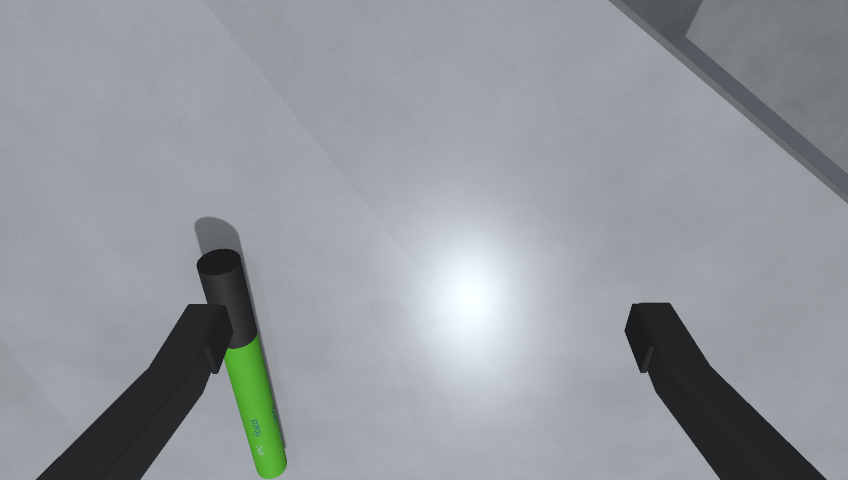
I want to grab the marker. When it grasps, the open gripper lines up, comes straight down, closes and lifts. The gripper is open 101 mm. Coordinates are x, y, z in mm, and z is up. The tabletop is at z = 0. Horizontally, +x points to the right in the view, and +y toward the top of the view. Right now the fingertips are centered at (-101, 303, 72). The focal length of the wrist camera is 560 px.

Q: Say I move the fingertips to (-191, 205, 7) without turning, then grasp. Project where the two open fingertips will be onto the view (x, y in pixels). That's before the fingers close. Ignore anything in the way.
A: (116, 368) and (339, 368)

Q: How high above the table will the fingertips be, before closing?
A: 7 mm

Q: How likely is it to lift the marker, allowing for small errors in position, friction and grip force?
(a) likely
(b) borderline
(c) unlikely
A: a

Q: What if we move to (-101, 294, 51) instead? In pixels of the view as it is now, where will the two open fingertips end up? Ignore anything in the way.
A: (257, 290) and (601, 289)

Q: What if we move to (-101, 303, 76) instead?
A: (225, 329) and (632, 328)

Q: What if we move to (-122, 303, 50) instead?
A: (176, 263) and (530, 262)
